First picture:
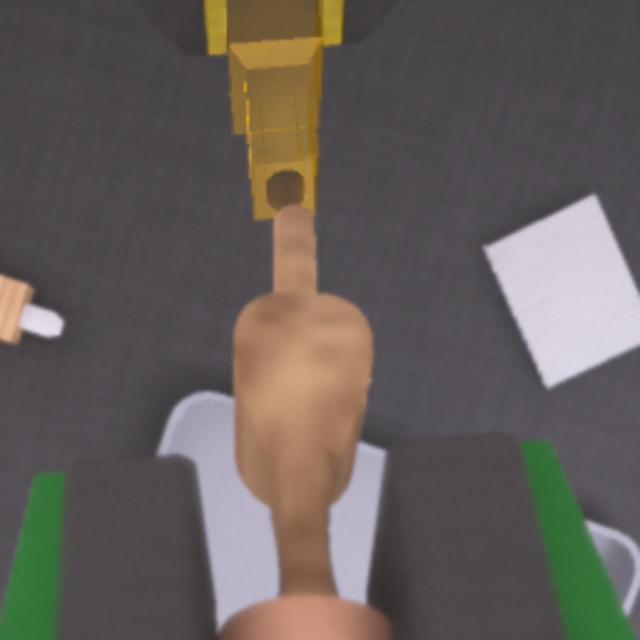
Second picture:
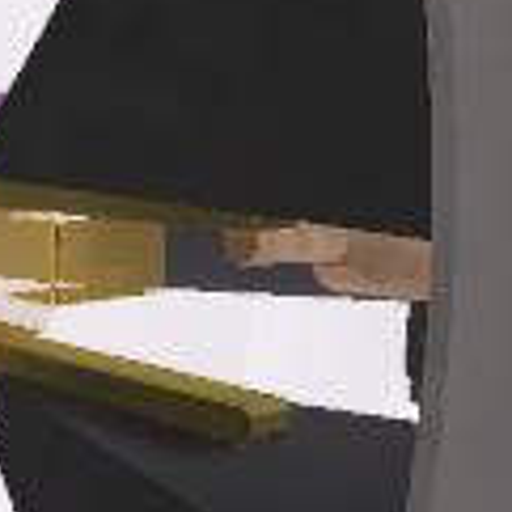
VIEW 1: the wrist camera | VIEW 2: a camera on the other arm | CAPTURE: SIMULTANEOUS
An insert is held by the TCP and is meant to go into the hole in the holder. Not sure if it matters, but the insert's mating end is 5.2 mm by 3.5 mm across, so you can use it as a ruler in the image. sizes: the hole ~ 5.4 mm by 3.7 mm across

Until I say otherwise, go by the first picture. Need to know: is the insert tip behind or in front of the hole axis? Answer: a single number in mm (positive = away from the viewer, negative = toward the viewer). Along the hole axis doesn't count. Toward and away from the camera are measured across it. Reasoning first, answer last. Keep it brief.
The first picture: leading end at x=293, y=227, hole at x=285, y=190
The second picture: leading end at x=240, y=242, hole at x=137, y=247
Let g be the gap along the axis, d the offset away from the first picture's camera, and s the offset to the right in the first picture
s ≈ 0.4 mm
In the first picture it looks 3.1 mm out along the axis: 0.71 g + 0.7 d = 3.1
In the second picture it looks 9.4 mm out along the axis: 0.74 g - 0.66 d + 0.15 s = 9.4
Solving: g = 8.7 mm, d = -4.4 mm
Final answer: -4.4
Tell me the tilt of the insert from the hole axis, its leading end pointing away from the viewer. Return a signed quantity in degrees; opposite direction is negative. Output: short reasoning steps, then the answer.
If it were straight, the insert would be seen about 48° from end-on
It's seen about 39° from end-on
Its tail end leans 48 - 39 = 9° toward the viewer, so its leading end points away from the viewer
Final answer: +9
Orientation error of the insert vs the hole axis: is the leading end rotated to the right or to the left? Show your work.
Leading end at x=293, y=227
30 mm back along its center line: x=301, y=501
If it were straight, that would be at x=322, y=530
The difference has a component of 17.6 px to the left
At about 13.56 px/mm, that's 17.6 / 13.56 = 1.3 mm
Its tail end leans asin(1.3 / 30) = 2° that way, so its leading end points to the right
Final answer: Right
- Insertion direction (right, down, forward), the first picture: [-0.04, -0.91, 0.42]
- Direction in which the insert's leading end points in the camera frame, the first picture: [0.02, -0.84, 0.54]
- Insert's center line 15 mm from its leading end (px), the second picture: x=357, y=239
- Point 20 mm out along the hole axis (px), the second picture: x=283, y=230
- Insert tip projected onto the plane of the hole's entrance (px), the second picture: x=171, y=250
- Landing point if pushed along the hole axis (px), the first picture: x=286, y=155
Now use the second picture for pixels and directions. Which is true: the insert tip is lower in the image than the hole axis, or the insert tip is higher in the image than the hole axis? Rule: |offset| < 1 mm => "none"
none
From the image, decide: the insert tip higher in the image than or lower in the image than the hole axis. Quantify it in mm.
0.6 mm lower
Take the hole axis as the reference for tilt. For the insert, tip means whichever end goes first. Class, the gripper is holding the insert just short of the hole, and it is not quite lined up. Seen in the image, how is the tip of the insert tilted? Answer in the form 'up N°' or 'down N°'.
up 4°
